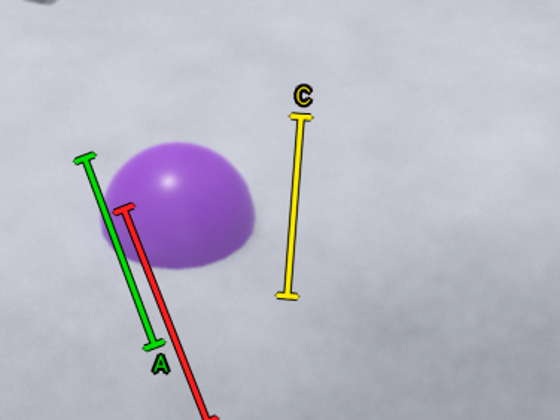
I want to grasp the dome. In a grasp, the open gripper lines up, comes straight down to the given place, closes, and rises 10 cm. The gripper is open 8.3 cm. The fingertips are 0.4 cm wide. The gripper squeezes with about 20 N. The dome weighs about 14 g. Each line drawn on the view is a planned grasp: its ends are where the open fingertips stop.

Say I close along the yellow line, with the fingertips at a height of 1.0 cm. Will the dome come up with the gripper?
No
